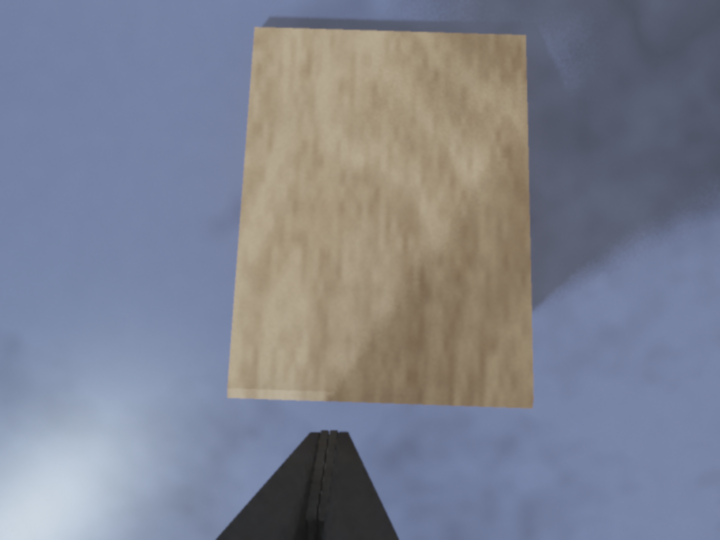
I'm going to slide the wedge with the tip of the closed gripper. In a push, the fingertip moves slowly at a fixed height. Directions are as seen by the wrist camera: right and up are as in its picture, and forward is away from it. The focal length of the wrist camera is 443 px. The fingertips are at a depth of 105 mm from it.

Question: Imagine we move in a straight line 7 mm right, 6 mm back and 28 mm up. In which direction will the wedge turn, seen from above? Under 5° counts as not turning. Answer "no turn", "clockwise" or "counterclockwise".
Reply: no turn

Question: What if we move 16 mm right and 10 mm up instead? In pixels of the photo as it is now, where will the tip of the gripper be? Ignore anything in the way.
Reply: (398, 401)

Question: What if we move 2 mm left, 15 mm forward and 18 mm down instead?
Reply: (327, 489)
